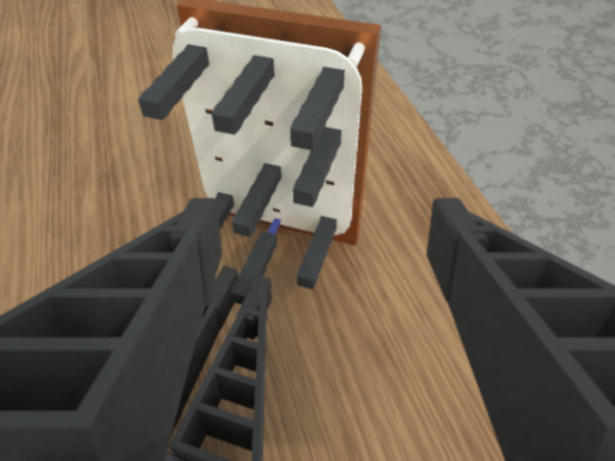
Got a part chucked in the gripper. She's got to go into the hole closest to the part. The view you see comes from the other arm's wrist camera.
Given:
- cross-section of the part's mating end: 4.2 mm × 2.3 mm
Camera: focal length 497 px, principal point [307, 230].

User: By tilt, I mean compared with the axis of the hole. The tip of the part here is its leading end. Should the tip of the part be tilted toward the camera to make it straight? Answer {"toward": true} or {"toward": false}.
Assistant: {"toward": true}
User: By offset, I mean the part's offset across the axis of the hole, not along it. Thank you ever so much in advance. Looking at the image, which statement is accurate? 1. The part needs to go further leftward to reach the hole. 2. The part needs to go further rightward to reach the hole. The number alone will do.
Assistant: 1
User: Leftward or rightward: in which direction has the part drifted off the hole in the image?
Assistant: Rightward
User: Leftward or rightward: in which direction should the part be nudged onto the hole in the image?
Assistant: Leftward
